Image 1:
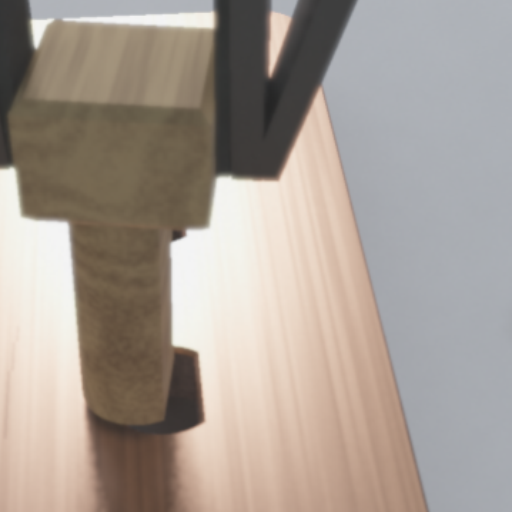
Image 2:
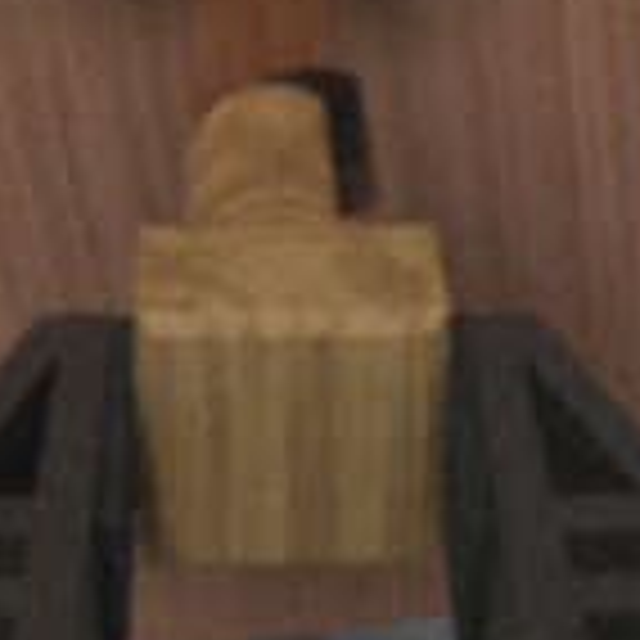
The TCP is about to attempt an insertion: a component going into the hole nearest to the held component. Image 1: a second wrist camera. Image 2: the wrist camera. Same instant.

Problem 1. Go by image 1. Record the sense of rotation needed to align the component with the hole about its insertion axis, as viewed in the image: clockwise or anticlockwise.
anticlockwise
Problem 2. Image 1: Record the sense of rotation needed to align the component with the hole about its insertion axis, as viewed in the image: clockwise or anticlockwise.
anticlockwise
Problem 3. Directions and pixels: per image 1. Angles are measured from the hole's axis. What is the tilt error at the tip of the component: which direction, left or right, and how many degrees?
Left, 2°
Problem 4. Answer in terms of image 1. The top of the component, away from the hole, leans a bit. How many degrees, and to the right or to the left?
2° to the right
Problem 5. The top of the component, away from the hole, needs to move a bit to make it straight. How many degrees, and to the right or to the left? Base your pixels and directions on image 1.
2° to the left
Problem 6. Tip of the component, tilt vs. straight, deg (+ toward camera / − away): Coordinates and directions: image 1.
4°
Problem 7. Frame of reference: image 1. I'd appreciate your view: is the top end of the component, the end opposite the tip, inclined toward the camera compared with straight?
No
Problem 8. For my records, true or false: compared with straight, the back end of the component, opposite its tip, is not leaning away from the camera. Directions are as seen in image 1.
False
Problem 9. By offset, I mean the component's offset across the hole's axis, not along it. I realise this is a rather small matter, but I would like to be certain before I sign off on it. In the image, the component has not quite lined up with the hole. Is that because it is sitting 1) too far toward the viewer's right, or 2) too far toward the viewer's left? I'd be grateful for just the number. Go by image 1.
2
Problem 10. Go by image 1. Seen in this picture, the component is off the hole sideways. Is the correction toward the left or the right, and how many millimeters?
Toward the right, 2.7 mm
